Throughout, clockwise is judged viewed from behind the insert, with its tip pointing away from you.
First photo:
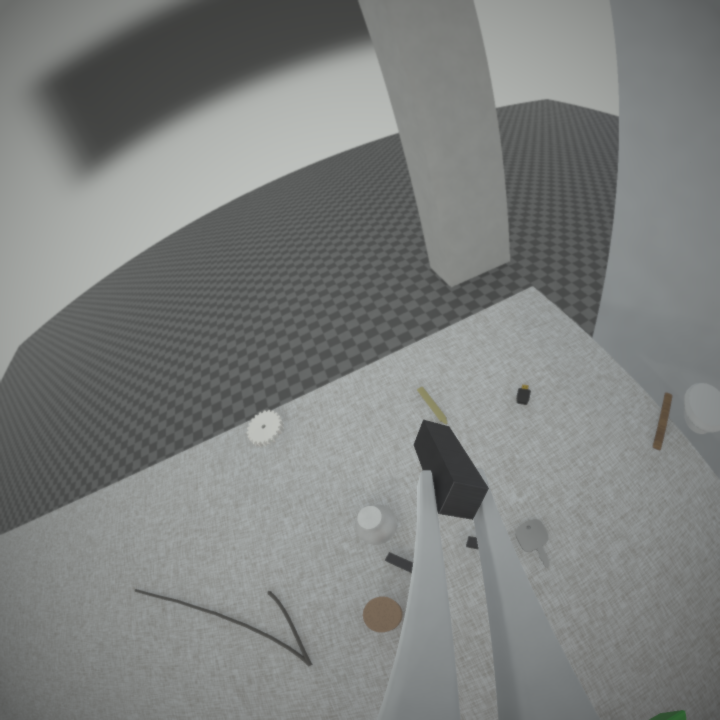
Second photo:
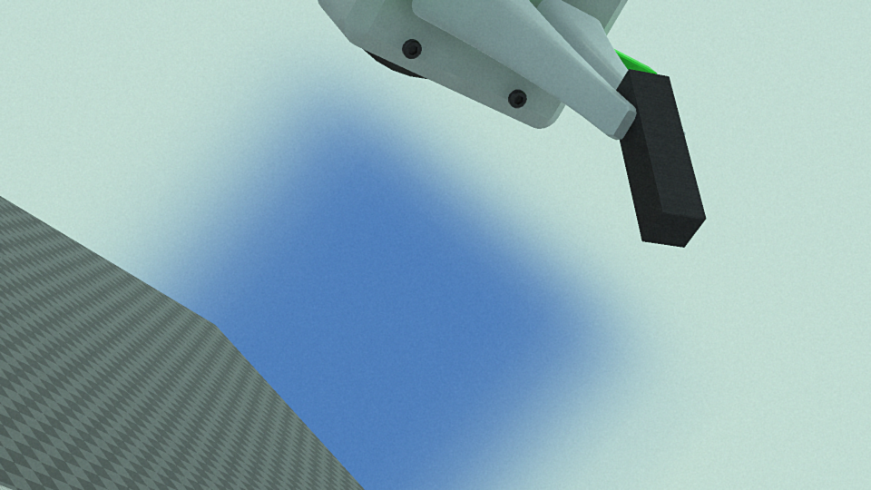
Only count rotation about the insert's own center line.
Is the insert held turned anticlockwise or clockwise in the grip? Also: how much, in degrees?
17° clockwise

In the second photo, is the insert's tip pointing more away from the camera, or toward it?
Toward

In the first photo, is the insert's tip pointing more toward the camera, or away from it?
Away
